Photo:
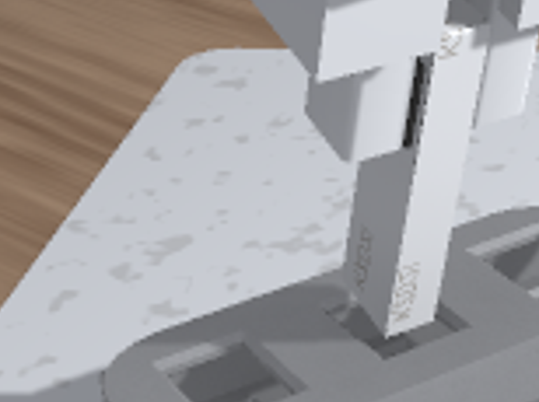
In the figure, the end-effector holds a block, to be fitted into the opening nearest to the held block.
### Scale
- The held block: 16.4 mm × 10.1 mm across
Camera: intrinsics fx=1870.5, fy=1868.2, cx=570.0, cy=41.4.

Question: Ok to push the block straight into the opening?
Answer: No. Swing the block's tail end 10 degrees left and 16 degrees away from the camera, pivoting on its tip. Then slide it straight in.
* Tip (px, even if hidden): (386, 300)
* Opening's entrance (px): (392, 314)
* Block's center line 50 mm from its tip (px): (423, 92)
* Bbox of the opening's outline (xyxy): [326, 277, 460, 354]
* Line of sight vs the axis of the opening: 59 degrees
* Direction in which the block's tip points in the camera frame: [-0.18, 0.78, 0.60]
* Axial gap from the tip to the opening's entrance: 2.8 mm
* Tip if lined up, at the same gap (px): (391, 301)
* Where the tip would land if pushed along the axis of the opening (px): (387, 314)
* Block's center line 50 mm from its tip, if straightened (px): (365, 49)
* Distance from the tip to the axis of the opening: 0.9 mm
